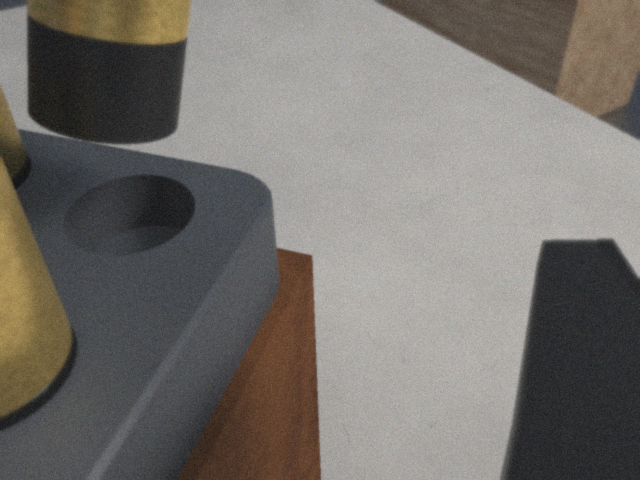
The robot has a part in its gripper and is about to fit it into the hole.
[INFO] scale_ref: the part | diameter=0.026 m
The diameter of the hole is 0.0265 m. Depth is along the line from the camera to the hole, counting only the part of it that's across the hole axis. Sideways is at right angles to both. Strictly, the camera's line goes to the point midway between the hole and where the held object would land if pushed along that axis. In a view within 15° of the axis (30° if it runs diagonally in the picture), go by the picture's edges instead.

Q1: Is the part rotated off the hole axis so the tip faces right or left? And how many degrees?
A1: 17 degrees left
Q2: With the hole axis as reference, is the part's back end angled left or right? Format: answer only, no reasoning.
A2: right
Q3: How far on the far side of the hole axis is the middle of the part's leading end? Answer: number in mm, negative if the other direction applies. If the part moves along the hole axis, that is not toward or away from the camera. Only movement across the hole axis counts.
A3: 0.0
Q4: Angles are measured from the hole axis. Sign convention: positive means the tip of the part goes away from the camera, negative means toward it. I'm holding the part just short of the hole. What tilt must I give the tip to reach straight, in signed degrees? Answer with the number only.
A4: 7
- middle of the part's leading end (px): [105, 118]
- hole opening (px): [130, 212]
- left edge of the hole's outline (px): [63, 228]
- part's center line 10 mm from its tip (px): [108, 64]
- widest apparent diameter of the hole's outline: 134 px
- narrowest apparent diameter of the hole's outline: 77 px
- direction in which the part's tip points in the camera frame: [-0.20, 0.87, 0.46]
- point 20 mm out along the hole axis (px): [107, 127]
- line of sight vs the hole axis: 54 degrees
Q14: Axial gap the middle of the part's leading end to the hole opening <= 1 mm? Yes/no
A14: no
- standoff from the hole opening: 22.0 mm
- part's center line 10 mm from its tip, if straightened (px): [91, 67]
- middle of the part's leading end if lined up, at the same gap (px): [104, 118]
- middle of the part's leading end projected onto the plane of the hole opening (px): [131, 211]
